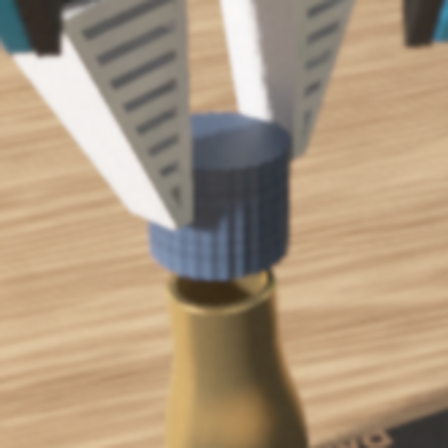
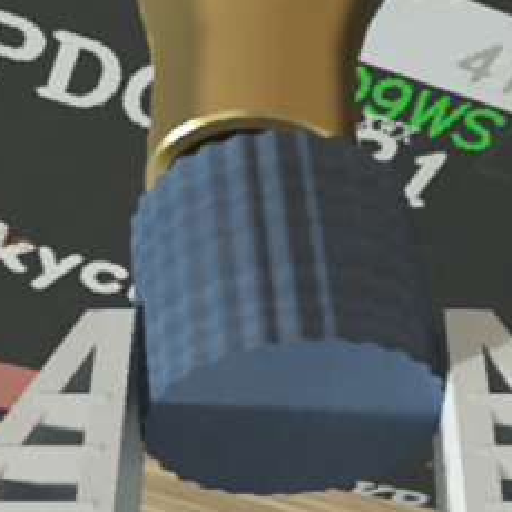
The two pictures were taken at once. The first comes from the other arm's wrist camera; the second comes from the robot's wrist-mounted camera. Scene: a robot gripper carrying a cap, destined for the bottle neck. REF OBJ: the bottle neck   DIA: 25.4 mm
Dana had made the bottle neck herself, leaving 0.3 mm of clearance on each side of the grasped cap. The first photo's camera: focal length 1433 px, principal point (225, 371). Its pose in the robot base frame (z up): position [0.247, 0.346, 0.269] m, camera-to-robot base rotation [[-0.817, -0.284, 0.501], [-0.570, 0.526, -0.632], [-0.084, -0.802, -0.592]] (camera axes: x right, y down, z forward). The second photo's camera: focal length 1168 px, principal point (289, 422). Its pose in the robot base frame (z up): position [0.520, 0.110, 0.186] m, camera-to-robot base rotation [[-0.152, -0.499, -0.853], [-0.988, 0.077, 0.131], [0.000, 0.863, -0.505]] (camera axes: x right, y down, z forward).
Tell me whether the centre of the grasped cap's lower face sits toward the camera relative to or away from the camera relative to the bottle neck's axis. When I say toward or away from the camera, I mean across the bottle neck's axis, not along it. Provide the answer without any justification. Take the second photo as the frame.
toward
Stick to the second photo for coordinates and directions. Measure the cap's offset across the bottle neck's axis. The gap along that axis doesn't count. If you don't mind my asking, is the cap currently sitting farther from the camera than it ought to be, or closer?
closer
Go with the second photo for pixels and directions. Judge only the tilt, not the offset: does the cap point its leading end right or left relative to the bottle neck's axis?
left
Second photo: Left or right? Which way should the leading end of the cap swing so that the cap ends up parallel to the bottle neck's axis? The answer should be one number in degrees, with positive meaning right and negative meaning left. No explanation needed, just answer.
6
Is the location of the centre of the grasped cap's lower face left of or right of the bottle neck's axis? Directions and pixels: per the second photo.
right
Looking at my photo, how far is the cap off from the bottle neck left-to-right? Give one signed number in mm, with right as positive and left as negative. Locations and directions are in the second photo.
+2.3 mm
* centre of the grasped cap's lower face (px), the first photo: (219, 246)
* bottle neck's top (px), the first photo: (220, 280)
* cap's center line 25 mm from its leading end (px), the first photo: (218, 143)
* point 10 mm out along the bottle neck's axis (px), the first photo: (216, 242)
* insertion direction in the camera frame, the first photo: [0.08, 0.80, 0.59]
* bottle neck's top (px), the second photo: (252, 191)
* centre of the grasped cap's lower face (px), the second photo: (271, 230)
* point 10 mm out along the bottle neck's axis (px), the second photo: (251, 258)
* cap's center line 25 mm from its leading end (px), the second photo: (295, 419)
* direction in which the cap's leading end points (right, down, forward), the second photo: [-0.10, -0.86, 0.50]
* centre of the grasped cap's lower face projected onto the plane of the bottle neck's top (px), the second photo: (272, 181)
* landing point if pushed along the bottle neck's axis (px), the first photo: (222, 273)
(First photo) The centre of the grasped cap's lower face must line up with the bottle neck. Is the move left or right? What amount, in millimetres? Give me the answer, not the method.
left, 0.5 mm
